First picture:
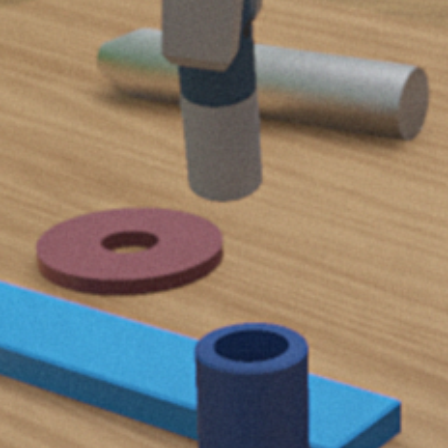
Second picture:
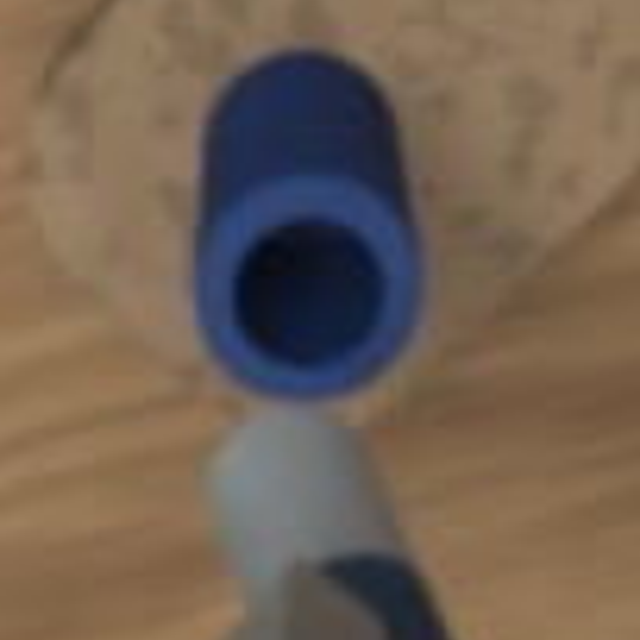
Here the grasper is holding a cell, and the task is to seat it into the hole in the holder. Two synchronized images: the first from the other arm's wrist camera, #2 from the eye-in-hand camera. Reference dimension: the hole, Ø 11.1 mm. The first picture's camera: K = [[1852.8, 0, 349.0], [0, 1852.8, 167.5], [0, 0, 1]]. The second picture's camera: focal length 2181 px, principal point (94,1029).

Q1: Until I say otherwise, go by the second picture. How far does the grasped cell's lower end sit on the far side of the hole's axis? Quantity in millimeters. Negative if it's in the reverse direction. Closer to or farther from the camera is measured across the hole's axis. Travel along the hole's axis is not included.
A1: 2.2

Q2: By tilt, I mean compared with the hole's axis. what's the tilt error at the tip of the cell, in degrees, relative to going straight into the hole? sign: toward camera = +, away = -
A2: +10°

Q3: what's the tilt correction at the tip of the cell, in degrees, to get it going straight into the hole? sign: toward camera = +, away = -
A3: -10°

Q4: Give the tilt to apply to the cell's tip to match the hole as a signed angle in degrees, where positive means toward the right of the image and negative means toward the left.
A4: +12°

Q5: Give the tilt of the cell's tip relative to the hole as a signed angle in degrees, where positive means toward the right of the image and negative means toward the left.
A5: -12°

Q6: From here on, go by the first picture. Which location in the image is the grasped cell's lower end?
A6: (225,181)

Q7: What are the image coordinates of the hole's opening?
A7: (251,345)

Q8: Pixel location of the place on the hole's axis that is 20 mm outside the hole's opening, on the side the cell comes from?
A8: (247,217)

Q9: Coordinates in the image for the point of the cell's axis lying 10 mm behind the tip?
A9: (221,123)

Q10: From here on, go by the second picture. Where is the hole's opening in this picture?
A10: (307,294)

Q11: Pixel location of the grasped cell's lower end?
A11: (286,475)

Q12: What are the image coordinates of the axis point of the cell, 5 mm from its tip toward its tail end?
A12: (304,520)

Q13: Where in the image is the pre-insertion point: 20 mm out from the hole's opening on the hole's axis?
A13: (314,406)

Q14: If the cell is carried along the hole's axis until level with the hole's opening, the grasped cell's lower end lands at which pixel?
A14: (281,326)

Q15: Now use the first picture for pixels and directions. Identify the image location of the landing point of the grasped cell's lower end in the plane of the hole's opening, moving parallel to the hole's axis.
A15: (231,345)

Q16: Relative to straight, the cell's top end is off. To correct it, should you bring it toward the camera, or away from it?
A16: away

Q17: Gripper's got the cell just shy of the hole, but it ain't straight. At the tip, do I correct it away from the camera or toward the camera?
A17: Toward
